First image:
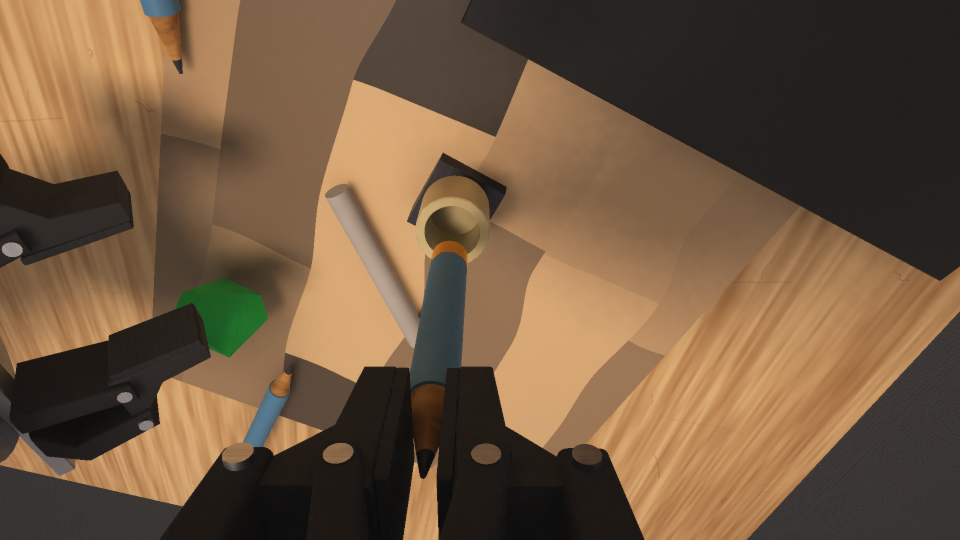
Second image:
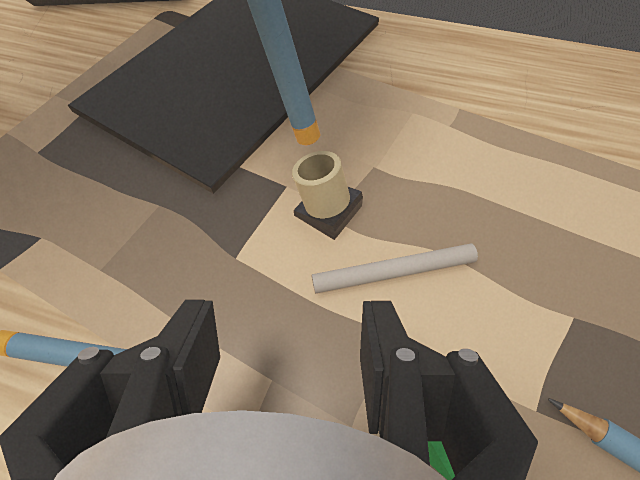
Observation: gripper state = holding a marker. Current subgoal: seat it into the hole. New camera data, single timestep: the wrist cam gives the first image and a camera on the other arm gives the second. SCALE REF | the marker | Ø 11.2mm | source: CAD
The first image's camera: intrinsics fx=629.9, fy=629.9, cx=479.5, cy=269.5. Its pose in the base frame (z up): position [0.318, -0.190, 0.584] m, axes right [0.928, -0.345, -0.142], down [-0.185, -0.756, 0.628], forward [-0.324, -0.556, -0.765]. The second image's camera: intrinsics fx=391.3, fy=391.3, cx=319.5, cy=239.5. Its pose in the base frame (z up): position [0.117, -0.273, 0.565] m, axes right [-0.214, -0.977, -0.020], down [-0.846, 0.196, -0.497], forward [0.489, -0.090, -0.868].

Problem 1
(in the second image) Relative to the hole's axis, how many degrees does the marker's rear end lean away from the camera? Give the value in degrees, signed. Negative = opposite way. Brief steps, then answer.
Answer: If it were straight, the marker would be seen about 56° from end-on
It's seen about 56° from end-on
Its rear end leans 56 - 56 = 0°
Final answer: 0
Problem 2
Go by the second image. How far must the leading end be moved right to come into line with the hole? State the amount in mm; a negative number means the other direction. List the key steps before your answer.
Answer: Leading end at x=309, y=138, hole at x=315, y=167
Gap along the axis ≈ 17.0 mm
Pushed straight in, it lands at x=318, y=166
Its miss has a component of 2.2 px right
Scale that way ≈ 2.03 px/mm
Offset = 2.2 / 2.03 = 1.1 mm
Final answer: -1.1
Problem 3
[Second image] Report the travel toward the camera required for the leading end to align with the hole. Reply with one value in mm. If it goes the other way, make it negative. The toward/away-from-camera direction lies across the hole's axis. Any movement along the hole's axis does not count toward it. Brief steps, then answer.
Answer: The second image: leading end at x=309, y=138, hole at x=315, y=167
The first image: leading end at x=449, y=256, hole at x=452, y=232
Let g be the gap along the axis, d the offset away from the second image's camera, and s the offset to the right in the second image
s ≈ 1.1 mm
In the second image it looks 13.1 mm out along the axis: 0.78 g + 0.62 d = 13.1
In the first image it looks 0.2 mm across the axis (right is positive): 0.88 d + 0.47 s = 0.2
Solving: g = 17.1 mm, d = -0.4 mm
Final answer: -0.4
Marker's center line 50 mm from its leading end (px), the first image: x=439, y=340
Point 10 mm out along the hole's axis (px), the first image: x=450, y=244
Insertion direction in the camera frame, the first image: [0.01, -0.43, 0.90]
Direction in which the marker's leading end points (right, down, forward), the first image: [0.01, -0.43, 0.90]
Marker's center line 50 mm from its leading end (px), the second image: x=272, y=27
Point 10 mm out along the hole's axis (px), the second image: x=310, y=151
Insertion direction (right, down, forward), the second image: [0.24, 0.62, 0.75]
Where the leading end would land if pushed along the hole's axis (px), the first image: x=452, y=235
